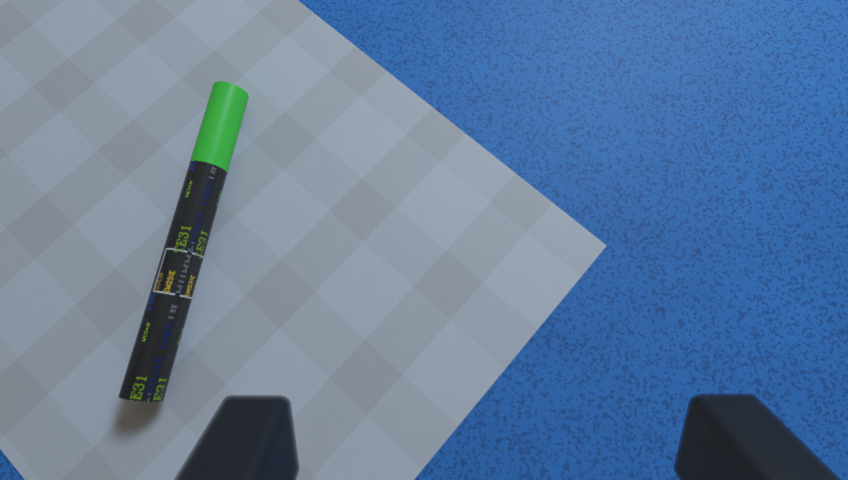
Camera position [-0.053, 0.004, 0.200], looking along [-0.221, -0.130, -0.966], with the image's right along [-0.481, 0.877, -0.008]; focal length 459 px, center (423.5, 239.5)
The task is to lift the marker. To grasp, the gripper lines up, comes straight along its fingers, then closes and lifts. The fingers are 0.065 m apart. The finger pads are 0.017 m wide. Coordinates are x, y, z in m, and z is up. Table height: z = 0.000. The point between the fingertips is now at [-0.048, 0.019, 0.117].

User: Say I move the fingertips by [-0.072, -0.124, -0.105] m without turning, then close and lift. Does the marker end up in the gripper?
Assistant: No

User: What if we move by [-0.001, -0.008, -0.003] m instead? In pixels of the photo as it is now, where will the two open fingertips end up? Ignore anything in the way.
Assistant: [262, 406] and [628, 405]

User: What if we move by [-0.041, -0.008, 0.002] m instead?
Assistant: [373, 208] and [722, 206]

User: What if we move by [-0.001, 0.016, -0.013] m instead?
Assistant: [389, 462] and [726, 462]

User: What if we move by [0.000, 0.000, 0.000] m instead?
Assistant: [295, 435] and [681, 434]
